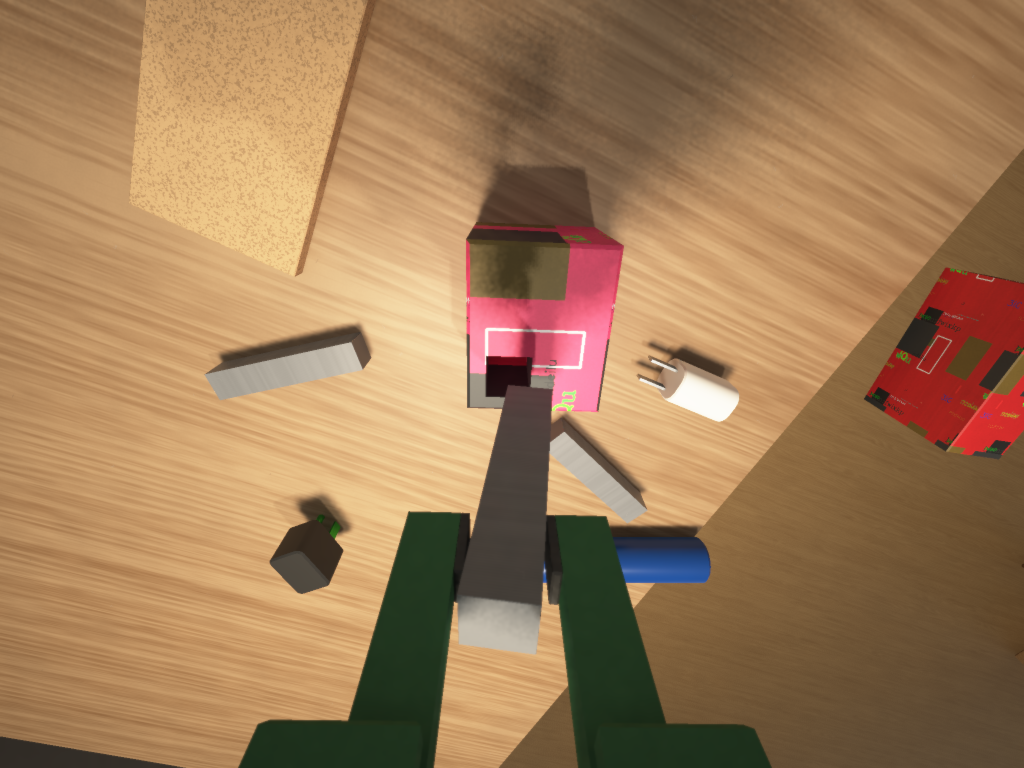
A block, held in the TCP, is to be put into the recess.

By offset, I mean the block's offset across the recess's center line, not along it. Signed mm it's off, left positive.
-8 mm
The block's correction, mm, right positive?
-8 mm
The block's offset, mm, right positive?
8 mm
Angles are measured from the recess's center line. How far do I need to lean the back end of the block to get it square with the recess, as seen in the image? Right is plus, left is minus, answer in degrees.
7°
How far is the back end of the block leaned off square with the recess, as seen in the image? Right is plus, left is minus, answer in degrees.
-7°
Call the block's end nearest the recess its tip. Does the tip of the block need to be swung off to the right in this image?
No.
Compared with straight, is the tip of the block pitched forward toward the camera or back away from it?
The tip is pitched forward toward the camera.
